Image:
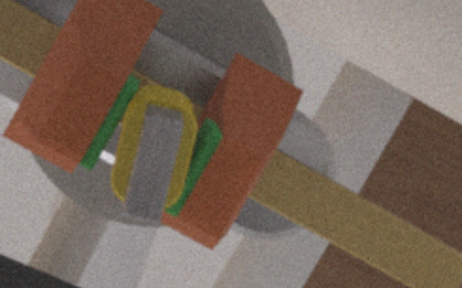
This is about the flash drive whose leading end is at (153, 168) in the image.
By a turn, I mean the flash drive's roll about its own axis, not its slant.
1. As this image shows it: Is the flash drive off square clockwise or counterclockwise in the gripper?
counterclockwise
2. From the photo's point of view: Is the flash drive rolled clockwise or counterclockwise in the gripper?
counterclockwise
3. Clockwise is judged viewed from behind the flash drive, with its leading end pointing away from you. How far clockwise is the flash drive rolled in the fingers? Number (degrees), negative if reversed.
16
